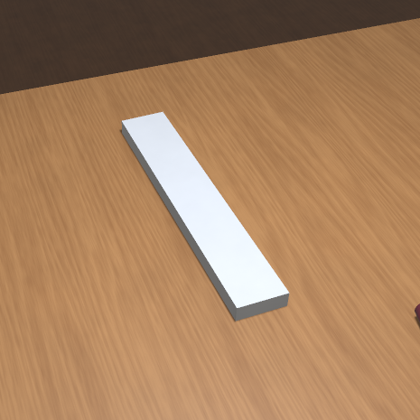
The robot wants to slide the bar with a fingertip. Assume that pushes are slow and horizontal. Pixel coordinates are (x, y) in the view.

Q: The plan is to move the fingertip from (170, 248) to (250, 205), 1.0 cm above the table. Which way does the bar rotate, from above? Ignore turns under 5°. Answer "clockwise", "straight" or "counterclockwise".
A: counterclockwise
